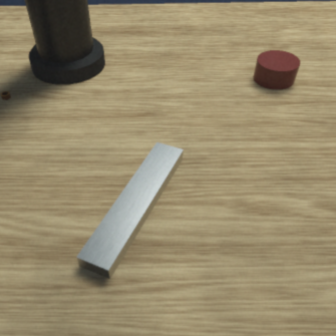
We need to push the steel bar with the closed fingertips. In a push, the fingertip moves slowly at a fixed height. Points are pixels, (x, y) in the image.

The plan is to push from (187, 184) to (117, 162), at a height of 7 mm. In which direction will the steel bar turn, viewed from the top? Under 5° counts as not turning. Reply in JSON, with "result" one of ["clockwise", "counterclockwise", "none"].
{"result": "counterclockwise"}
